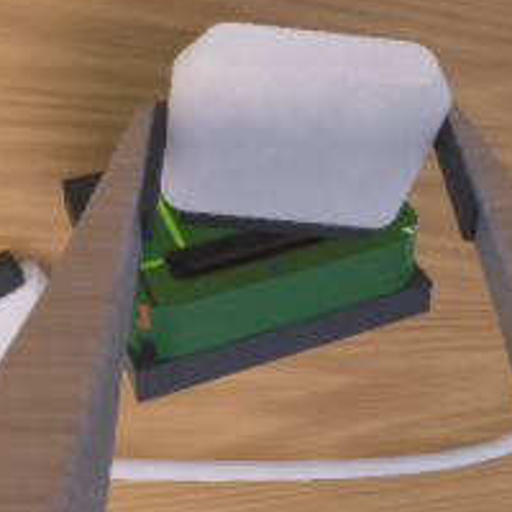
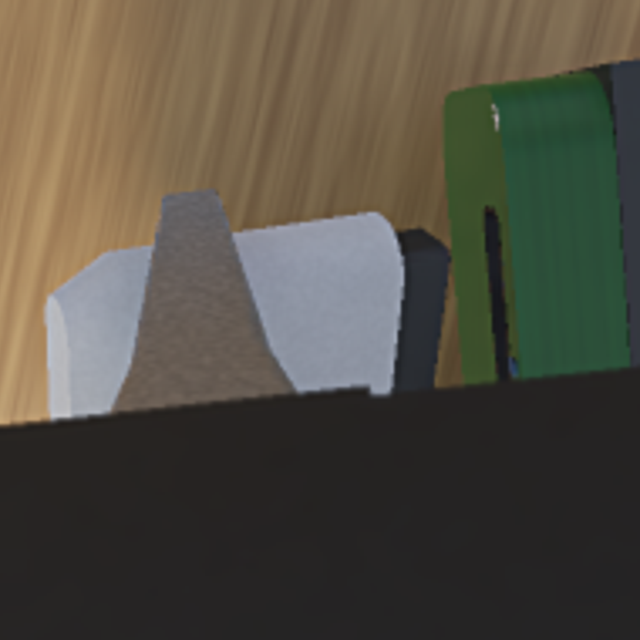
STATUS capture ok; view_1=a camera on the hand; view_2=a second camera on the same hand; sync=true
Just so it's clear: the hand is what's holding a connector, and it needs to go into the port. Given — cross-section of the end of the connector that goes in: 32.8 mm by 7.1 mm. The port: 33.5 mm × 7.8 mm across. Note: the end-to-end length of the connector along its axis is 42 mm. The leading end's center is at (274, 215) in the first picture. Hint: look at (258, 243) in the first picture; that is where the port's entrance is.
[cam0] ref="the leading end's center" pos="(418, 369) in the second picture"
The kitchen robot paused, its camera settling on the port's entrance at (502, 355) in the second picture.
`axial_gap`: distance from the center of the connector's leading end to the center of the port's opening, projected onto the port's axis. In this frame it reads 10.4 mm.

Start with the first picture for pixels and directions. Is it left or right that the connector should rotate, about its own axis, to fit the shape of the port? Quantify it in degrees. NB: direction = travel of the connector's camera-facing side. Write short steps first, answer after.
Across its leading end, its midline runs from (177, 206) to (368, 223)
Matched to the port, that would run from (182, 239) to (360, 192)
So it's rolled about 22° left
Answer: 22 deg right
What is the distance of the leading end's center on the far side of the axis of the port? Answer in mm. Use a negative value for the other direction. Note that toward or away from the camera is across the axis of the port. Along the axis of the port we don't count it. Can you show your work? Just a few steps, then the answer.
The first picture: leading end at (274, 215), port at (258, 243)
The second picture: leading end at (418, 369), port at (502, 355)
Let g be the gap along the axis, d the offset away from the first picture's camera, and s the offset to the right in the first picture
s ≈ 2.7 mm
In the first picture it looks 4.8 mm out along the axis: 0.77 g + 0.64 d - 0.01 s = 4.8
In the second picture it looks 9.1 mm out along the axis: 0.98 g + 0.16 d - 0.1 s = 9.1
Solving: g = 10.4 mm, d = -4.9 mm
Answer: -4.9
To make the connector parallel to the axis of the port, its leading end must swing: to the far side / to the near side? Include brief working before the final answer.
If it were straight, the connector would be seen about 52° from end-on
It's seen about 32° from end-on
Its rear end leans 52 - 32 = 20° to the near side, so its leading end points to the far side
Answer: near side
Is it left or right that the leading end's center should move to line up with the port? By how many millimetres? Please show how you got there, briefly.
Leading end at (274, 215), port at (258, 243)
Gap along the axis ≈ 10.4 mm
Pushed straight in, it lands at (273, 262)
Its miss has a component of 15.3 px right
Scale that way ≈ 5.63 px/mm
Offset = 15.3 / 5.63 = 2.7 mm
Answer: 2.7 mm left
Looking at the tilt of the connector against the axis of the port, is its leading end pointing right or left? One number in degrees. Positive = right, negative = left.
-8
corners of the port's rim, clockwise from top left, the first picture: (163, 254), (332, 209), (351, 233), (176, 282)
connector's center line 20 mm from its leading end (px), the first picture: (294, 147)
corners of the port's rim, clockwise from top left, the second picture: (483, 210), (497, 213), (521, 504), (506, 486)
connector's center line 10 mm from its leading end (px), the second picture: (338, 384)
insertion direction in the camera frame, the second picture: [0.99, -0.11, -0.09]
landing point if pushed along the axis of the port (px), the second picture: (512, 359)
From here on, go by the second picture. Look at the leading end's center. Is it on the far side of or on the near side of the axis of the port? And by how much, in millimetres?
5.6 mm to the near side
